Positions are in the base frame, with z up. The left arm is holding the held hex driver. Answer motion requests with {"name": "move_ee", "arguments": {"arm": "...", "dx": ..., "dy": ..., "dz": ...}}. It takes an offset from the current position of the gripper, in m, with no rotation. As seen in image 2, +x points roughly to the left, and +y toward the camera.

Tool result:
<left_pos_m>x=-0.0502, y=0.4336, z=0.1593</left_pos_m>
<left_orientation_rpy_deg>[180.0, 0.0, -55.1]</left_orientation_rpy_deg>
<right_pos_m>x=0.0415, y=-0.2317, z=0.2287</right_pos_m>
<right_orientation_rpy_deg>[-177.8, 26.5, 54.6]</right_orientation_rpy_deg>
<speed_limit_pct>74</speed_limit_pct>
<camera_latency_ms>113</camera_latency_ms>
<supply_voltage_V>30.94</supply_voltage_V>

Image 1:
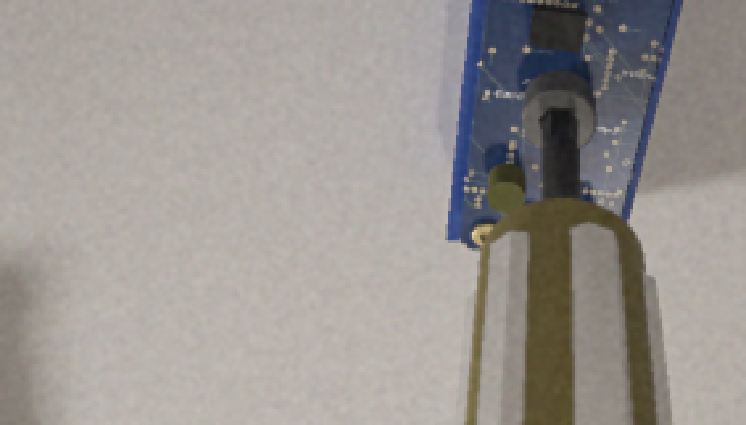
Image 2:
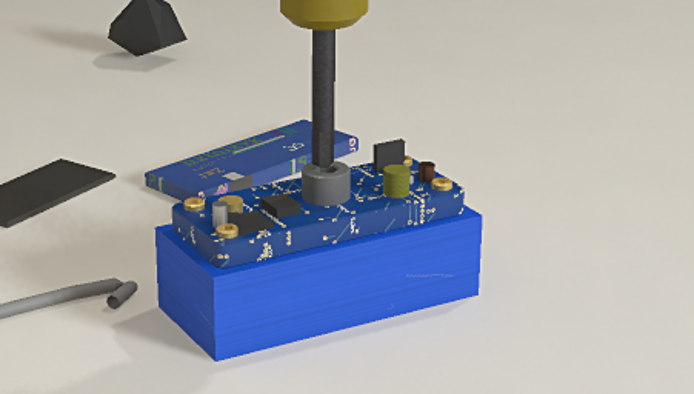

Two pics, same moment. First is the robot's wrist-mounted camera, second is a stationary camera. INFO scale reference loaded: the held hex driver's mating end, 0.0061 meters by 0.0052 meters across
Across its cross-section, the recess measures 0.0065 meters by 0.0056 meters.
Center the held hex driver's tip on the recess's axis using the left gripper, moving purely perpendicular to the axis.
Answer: {"name": "move_ee", "arguments": {"arm": "left", "dx": -0.0009, "dy": -0.0004, "dz": 0.0000}}
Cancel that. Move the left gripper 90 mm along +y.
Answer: {"name": "move_ee", "arguments": {"arm": "left", "dx": 0.0000, "dy": 0.0900, "dz": 0.0000}}
